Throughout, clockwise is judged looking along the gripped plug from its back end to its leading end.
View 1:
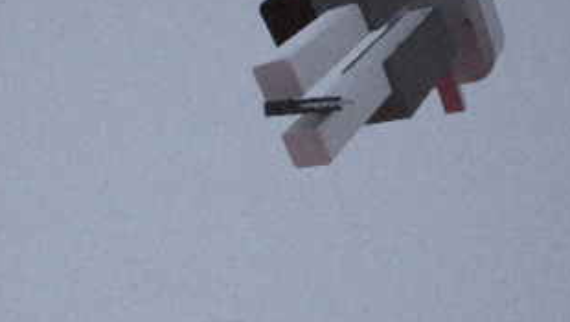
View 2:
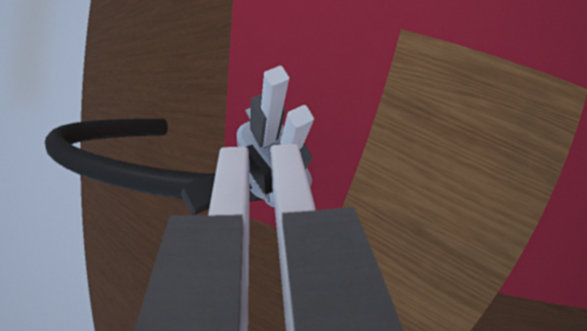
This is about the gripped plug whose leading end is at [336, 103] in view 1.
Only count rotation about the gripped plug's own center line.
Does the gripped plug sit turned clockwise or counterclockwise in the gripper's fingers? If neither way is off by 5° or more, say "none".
Counterclockwise
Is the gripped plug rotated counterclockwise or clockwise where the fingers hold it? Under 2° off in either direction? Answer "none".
Counterclockwise
